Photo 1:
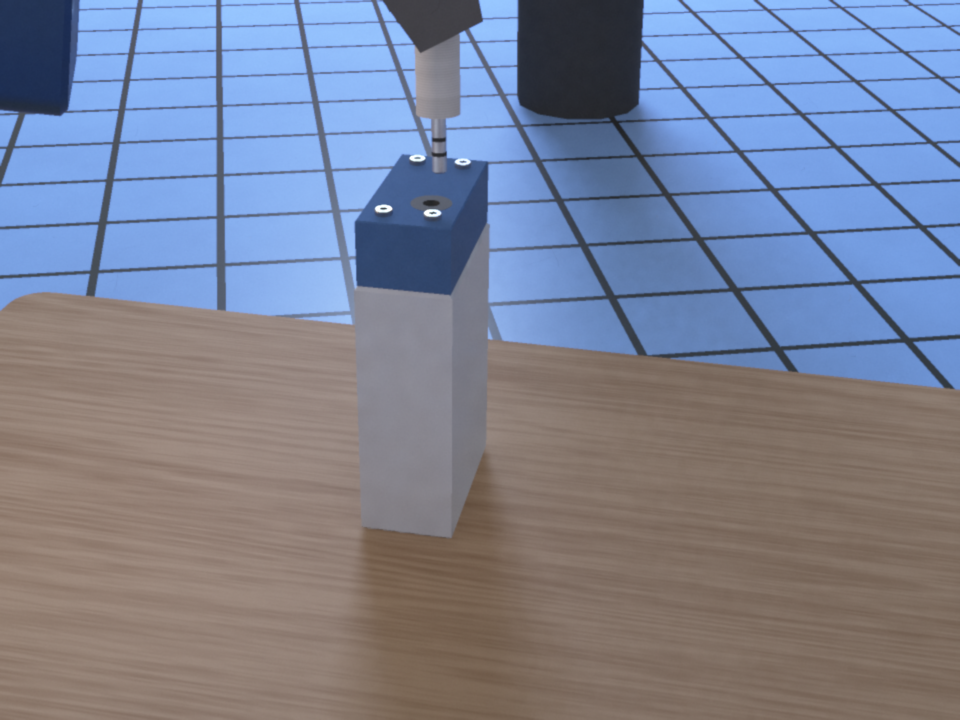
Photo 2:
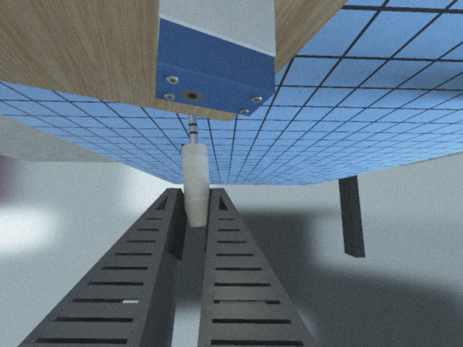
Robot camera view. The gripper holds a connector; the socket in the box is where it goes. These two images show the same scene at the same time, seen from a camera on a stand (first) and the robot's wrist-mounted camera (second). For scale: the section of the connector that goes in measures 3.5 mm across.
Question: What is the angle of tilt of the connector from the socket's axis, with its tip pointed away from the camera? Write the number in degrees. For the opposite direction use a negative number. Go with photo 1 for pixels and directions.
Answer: -5
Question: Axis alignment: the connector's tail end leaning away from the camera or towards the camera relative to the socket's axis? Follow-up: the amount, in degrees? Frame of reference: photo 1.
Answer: Away, 5°
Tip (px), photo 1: (439, 172)
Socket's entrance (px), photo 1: (431, 203)
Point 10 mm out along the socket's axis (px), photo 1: (431, 163)
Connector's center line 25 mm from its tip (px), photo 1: (437, 65)
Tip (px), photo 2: (192, 115)
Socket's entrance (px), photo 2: (192, 96)
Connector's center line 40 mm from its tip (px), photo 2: (198, 212)
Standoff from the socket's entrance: 7.6 mm
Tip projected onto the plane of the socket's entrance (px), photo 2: (193, 98)
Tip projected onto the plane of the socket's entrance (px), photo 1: (439, 202)
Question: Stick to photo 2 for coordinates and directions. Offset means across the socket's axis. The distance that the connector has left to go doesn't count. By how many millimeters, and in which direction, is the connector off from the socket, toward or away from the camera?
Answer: 1.9 mm away from the camera
